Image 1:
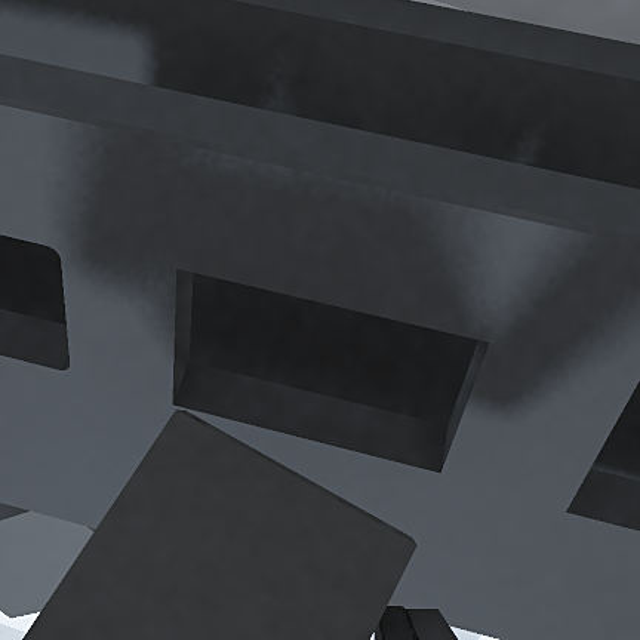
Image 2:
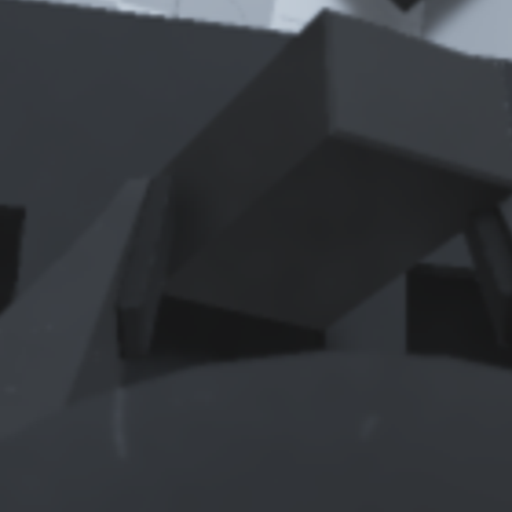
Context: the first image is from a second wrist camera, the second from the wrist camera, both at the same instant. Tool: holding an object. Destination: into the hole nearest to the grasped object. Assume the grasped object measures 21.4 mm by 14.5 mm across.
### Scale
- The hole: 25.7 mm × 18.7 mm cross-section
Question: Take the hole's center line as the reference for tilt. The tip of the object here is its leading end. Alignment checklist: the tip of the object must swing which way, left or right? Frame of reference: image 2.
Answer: right
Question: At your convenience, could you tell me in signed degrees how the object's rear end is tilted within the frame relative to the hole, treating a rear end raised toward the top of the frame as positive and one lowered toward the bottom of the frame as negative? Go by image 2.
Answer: +12°
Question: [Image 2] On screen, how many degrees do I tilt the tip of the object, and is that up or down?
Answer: 12°, up
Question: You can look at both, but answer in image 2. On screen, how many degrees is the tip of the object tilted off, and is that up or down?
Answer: 12°, down
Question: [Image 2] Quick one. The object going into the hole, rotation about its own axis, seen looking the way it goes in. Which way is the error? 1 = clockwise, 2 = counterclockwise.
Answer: 1
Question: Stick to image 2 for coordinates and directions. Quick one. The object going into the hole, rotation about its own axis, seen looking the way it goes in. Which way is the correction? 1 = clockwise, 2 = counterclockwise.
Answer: 2
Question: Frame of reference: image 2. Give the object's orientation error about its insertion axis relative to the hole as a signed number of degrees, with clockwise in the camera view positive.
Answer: 2°
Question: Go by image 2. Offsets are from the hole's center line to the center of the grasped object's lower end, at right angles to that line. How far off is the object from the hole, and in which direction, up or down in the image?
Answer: 5.2 mm up
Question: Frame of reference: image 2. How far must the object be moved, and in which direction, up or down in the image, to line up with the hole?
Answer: 5.2 mm down
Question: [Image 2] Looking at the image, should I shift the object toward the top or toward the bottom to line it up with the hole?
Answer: Shift it toward the bottom of the image.
